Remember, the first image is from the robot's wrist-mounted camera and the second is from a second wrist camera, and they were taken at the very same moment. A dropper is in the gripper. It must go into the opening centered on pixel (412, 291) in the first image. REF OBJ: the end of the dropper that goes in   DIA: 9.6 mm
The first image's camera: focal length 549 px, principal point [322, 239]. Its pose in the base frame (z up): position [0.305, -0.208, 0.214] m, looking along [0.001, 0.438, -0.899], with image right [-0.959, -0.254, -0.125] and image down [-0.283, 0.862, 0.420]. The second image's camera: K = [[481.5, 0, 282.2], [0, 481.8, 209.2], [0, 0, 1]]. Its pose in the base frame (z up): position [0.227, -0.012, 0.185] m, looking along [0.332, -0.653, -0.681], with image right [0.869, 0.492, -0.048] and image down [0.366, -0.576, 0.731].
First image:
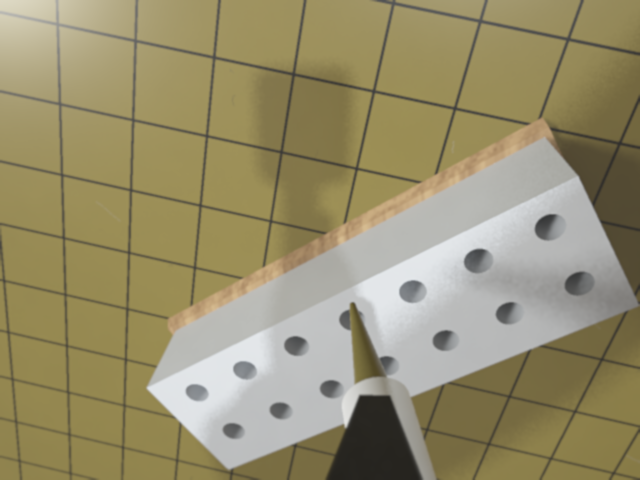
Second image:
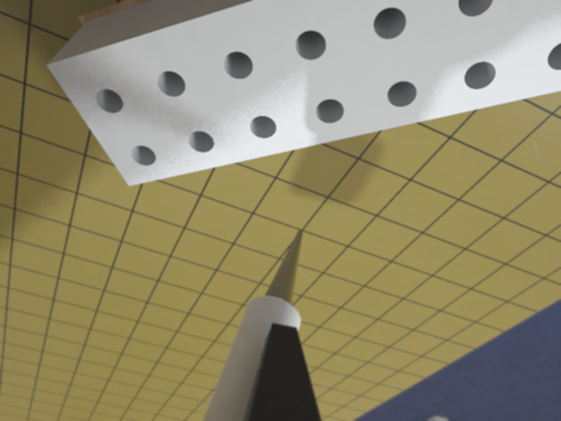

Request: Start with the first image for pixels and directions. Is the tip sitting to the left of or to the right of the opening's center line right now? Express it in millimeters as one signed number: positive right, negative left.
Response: -19
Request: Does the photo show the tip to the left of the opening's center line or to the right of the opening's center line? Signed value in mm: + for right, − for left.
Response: -19
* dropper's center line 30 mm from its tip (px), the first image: [370, 378]
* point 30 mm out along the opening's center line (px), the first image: [418, 346]
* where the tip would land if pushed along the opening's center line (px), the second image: [304, 173]
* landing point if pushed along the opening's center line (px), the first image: [355, 249]
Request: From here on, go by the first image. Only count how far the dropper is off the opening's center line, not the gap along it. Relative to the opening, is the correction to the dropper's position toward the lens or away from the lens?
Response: Away from the lens
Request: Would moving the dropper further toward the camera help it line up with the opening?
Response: No
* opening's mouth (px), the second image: [263, 127]
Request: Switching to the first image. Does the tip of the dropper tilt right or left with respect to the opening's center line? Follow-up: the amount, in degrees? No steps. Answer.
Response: left, 10°
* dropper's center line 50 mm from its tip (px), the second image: [261, 350]
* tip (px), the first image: [352, 304]
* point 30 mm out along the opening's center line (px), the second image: [254, 178]
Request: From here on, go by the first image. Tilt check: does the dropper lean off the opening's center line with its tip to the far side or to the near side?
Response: near side
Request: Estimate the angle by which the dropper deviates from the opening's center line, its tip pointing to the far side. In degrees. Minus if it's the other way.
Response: -3
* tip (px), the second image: [300, 232]
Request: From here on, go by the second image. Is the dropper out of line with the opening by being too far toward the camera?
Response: No
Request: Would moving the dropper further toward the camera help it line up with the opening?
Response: Yes
